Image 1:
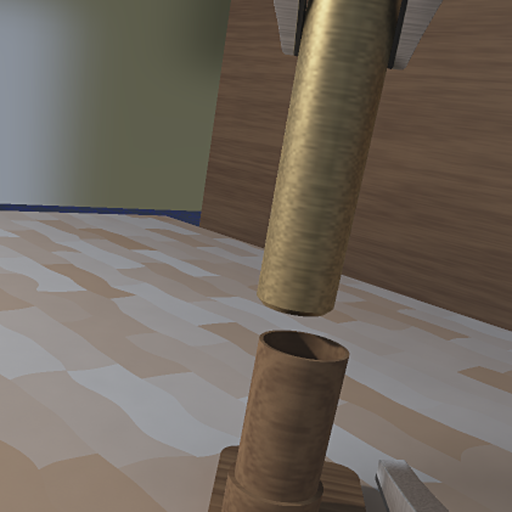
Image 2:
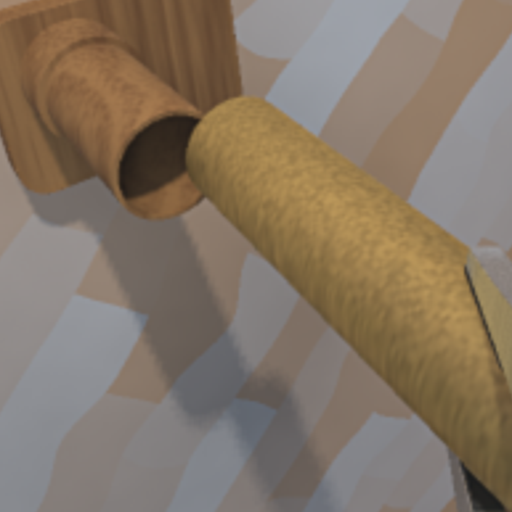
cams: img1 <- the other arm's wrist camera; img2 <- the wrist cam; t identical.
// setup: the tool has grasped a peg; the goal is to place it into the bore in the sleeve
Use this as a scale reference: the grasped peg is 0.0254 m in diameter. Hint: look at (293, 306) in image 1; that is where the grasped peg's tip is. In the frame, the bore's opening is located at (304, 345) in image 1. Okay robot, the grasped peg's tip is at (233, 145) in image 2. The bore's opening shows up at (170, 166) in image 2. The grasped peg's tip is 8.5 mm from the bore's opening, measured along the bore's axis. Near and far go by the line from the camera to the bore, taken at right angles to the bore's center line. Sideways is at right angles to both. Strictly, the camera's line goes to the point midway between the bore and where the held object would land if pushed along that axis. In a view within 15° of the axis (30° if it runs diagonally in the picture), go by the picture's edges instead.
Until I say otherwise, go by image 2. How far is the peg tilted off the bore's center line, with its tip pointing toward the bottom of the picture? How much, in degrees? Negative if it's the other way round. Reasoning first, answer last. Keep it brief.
Tip at (233, 145)
50 mm back along its center line: (365, 260)
If it were straight, that would be at (370, 258)
The difference has a component of 4.0 px toward the bottom of the picture
At about 5.6 px/mm, that's 4.0 / 5.6 = 0.7 mm
Its rear end leans asin(0.7 / 50) = 1° that way, so its tip points toward the top of the picture
Final answer: -1

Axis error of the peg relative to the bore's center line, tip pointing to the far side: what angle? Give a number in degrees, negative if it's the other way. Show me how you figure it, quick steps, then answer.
If it were straight, the peg would be seen about 39° from end-on
It's seen about 39° from end-on
Its rear end leans 39 - 39 = 0°
Final answer: 0

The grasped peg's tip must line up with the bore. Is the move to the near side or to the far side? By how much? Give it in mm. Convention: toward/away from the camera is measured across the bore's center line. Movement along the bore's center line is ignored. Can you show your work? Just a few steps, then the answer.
Image 2: tip at (233, 145), bore at (170, 166)
Image 1: tip at (293, 306), bore at (304, 345)
Let g be the gap along the axis, d the offset away from image 2's camera, and s the offset downward in image 2
s ≈ -13.2 mm
In image 2 it looks 6.5 mm out along the axis: 0.6 g + 0.8 d + 0.05 s = 6.5
In image 1 it looks 11.7 mm out along the axis: 0.96 g + 0.17 d - 0.24 s = 11.7
Solving: g = 8.4 mm, d = 2.6 mm
Final answer: Near side, 2.6 mm
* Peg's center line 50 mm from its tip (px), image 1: (325, 146)
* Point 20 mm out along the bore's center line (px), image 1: (317, 282)
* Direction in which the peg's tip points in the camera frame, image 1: [-0.14, 0.92, 0.37]
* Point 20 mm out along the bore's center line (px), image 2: (211, 206)
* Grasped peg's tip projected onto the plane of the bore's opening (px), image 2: (215, 130)
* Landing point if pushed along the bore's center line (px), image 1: (289, 330)

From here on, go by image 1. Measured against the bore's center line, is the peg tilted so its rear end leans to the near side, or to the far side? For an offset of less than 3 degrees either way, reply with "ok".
ok
